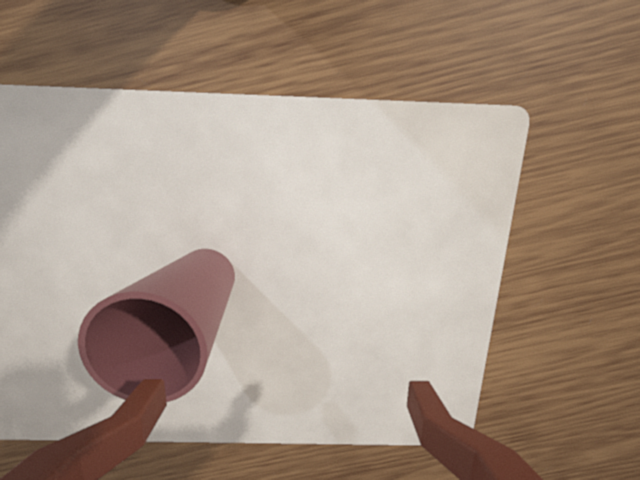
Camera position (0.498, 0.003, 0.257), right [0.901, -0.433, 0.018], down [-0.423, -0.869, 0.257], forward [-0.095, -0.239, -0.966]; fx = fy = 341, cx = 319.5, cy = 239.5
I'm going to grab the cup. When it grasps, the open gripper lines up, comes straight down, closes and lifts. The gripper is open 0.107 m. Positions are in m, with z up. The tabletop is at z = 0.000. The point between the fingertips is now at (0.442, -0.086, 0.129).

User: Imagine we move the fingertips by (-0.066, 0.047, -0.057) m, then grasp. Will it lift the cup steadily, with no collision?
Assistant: Yes.

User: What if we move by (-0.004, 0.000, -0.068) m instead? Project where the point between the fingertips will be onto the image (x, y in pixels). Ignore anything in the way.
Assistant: (289, 322)

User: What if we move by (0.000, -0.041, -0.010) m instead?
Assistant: (326, 443)
